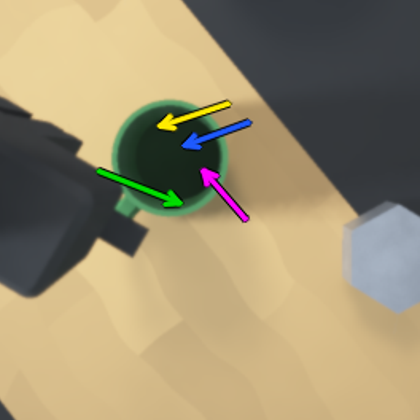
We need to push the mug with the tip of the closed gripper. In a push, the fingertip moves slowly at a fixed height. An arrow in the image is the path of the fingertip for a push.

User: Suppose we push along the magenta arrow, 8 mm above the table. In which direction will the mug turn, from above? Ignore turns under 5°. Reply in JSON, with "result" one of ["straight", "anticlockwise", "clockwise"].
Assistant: {"result": "anticlockwise"}
